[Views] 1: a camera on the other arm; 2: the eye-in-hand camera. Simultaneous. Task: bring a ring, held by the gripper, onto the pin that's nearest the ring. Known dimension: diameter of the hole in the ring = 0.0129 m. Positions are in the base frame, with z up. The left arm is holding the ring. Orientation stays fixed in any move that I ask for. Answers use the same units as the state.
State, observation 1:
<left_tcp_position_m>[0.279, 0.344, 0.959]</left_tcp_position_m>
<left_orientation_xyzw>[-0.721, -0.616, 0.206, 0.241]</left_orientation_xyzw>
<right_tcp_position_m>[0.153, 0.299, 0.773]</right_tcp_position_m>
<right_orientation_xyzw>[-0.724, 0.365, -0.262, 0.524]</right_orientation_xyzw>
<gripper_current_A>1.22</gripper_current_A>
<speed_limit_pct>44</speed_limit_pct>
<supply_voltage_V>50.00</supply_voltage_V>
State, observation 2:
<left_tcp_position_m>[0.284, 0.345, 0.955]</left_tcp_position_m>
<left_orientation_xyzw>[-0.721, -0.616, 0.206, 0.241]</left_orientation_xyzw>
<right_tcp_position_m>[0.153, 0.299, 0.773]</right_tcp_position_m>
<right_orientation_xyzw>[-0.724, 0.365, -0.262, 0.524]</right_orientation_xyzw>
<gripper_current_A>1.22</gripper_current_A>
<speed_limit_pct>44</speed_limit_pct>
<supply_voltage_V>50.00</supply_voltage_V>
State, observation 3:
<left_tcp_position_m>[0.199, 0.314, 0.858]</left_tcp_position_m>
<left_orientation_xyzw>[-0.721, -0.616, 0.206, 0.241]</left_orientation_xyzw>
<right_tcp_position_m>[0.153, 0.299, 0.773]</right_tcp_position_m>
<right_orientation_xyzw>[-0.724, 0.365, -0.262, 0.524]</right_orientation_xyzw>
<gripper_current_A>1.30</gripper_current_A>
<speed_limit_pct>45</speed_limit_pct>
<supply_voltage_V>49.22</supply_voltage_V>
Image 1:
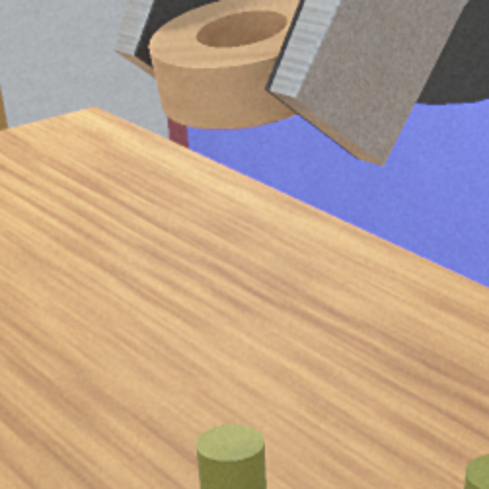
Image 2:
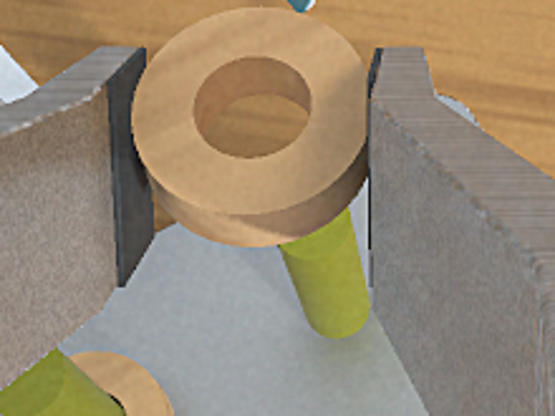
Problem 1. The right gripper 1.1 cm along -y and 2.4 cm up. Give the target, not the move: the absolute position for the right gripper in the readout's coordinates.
[0.153, 0.288, 0.797]
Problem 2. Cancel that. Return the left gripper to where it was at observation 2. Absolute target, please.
[0.284, 0.345, 0.955]
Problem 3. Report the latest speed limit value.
45%
